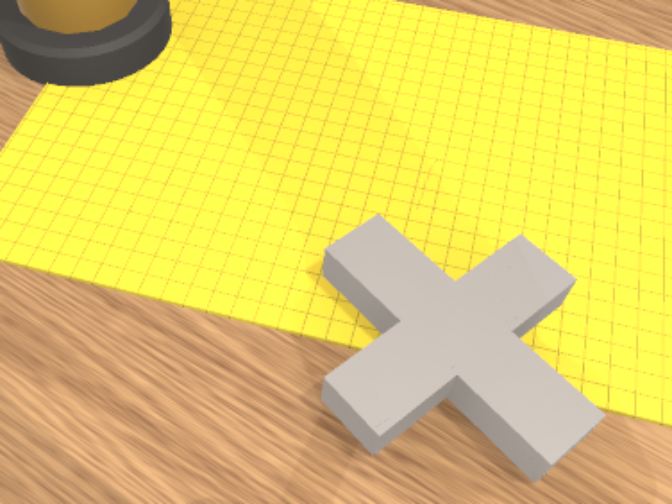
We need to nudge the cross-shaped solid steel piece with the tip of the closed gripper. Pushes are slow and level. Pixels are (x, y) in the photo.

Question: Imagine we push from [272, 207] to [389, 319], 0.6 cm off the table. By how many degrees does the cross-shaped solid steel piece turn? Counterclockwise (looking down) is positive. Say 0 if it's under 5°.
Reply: 10
